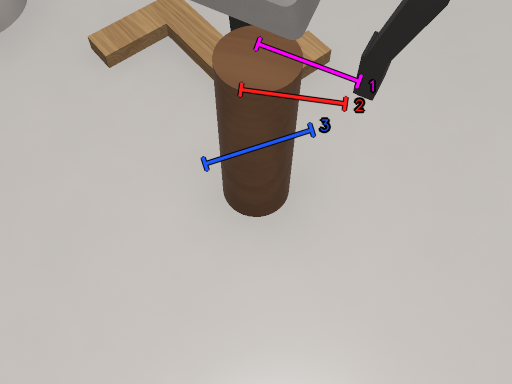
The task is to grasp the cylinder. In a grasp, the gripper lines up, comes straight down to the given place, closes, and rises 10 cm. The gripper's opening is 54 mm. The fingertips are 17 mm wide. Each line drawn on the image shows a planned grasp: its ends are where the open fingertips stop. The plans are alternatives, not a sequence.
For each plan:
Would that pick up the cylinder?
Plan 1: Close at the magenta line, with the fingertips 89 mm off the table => No
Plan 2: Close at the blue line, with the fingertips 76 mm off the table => No
